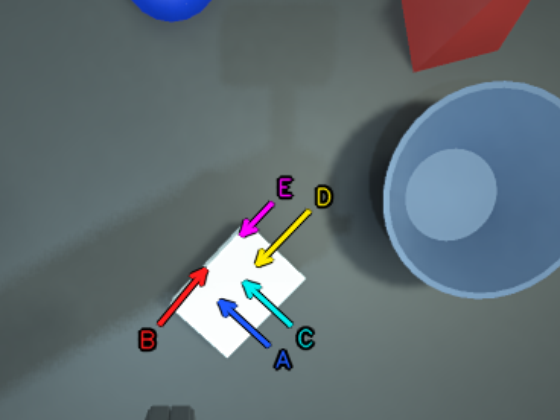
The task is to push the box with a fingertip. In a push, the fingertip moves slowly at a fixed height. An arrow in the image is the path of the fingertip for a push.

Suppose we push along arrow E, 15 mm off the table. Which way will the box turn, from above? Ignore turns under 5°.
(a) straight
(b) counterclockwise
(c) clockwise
b
